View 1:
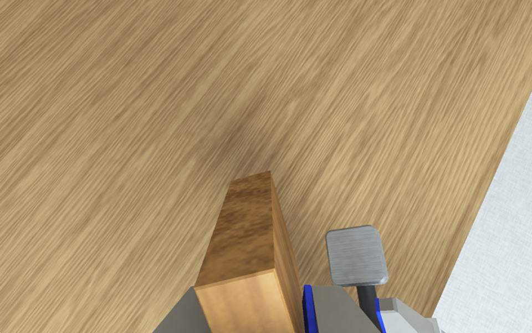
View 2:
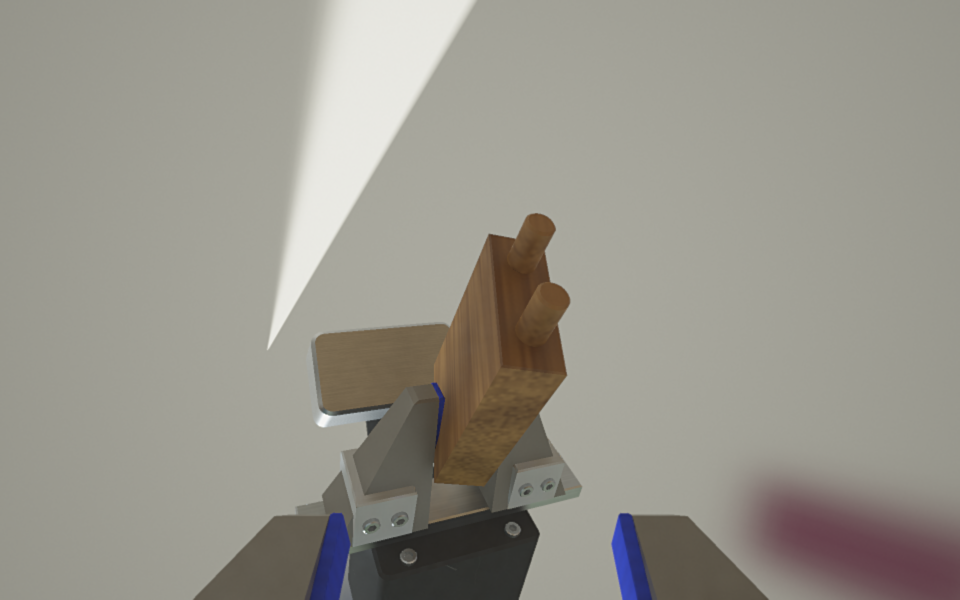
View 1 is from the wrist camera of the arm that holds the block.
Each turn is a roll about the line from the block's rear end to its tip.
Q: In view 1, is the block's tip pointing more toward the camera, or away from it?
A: away
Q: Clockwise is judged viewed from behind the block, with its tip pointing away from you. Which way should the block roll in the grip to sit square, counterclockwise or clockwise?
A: clockwise
